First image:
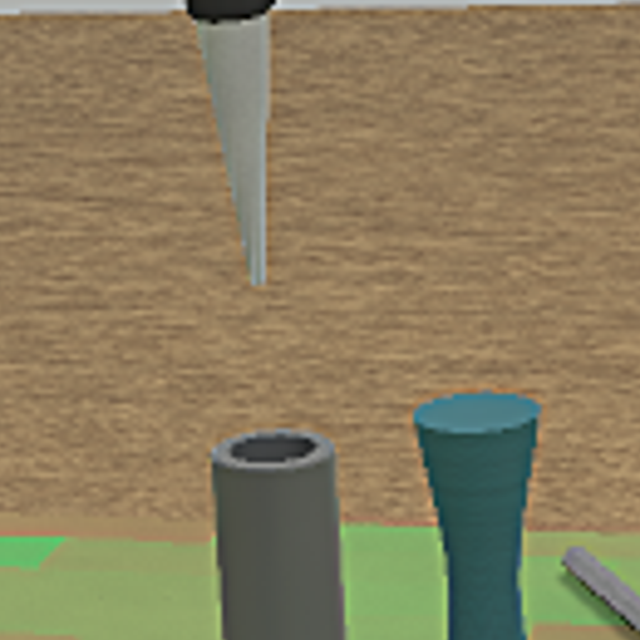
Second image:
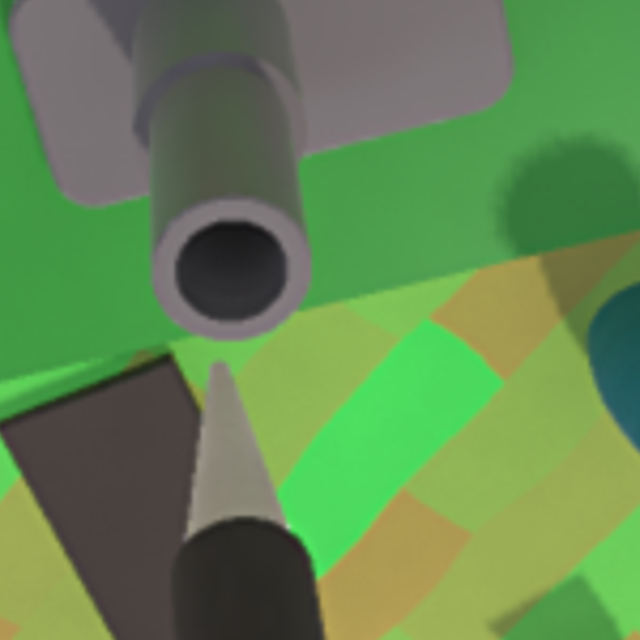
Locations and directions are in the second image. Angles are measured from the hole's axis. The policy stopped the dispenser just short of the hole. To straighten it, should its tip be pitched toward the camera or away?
Its tip should be pitched toward the camera.

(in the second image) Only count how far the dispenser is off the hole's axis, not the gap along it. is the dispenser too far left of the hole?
yes

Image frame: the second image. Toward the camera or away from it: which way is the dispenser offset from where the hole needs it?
Toward

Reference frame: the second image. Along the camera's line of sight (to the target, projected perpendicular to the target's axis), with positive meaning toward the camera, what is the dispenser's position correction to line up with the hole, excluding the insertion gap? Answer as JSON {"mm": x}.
{"mm": -1.7}

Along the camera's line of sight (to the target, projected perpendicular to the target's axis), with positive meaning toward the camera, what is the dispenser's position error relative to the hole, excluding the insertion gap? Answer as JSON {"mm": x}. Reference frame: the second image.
{"mm": 1.7}
